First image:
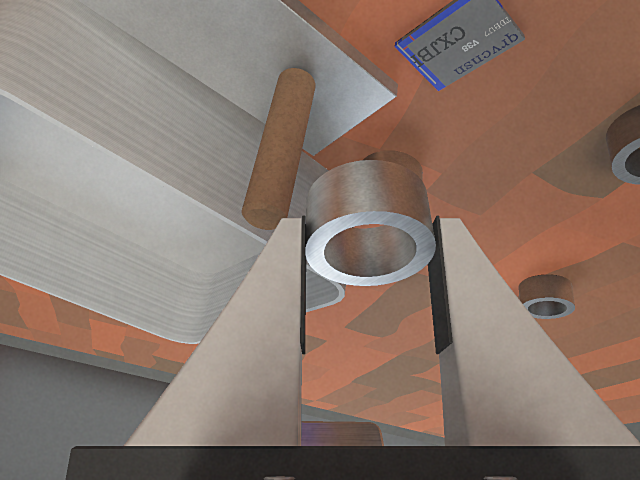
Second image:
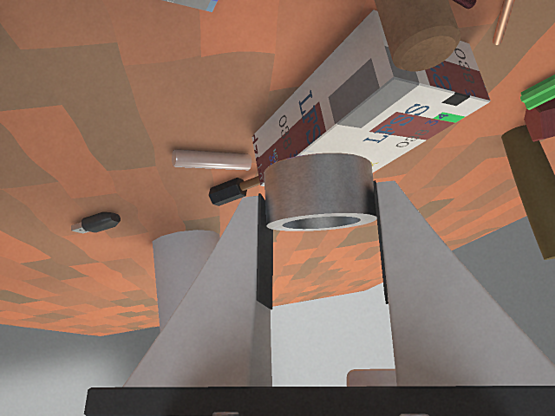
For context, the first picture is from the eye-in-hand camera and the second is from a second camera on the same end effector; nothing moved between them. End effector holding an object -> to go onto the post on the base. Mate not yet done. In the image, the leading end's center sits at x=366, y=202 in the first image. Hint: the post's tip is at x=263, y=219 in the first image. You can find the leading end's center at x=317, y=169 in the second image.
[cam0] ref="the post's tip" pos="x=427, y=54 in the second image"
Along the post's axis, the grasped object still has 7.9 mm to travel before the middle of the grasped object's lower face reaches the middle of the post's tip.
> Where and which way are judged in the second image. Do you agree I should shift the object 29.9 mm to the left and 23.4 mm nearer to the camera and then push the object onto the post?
No. That move goes the wrong way. Swing the object's rear end 8 degrees to the right and 4 degrees nearer to the camera, pivoting on its leading end. Shift the object 29.9 mm to the right and 23.4 mm nearer to the camera. Then push it straight on.
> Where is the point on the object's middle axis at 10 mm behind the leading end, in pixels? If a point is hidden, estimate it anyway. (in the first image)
x=368, y=236
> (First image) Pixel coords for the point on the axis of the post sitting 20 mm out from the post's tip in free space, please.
x=248, y=281
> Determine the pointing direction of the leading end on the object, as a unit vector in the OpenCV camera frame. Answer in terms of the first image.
[0.00, -0.81, 0.59]
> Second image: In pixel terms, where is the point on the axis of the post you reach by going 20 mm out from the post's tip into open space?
x=457, y=144
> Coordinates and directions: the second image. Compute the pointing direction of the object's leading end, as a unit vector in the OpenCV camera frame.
[-0.06, -0.98, 0.19]
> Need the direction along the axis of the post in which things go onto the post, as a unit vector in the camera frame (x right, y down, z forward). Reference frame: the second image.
[-0.17, -0.94, 0.30]
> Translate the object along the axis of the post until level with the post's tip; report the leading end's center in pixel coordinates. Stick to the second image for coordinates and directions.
x=311, y=142
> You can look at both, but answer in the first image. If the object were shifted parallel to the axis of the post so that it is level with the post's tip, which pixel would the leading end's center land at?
x=369, y=175
